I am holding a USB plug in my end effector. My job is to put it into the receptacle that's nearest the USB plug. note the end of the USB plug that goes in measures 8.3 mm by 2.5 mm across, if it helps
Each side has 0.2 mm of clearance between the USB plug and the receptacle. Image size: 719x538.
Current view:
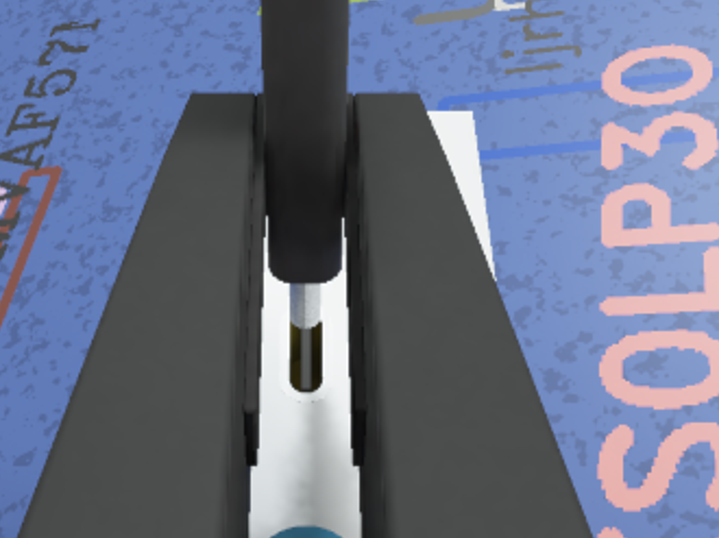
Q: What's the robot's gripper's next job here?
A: It's lined up and straight, so push it straight in.
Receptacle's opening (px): (306, 351)
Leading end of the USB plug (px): (305, 289)
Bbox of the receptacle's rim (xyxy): [289, 311, 322, 393]
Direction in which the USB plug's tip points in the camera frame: [0.00, 0.74, 0.67]
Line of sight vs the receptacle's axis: 36.4°
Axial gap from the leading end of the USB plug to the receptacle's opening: 8.6 mm
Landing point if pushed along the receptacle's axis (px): (305, 352)
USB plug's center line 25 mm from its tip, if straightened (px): (305, 59)
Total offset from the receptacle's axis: 0.2 mm
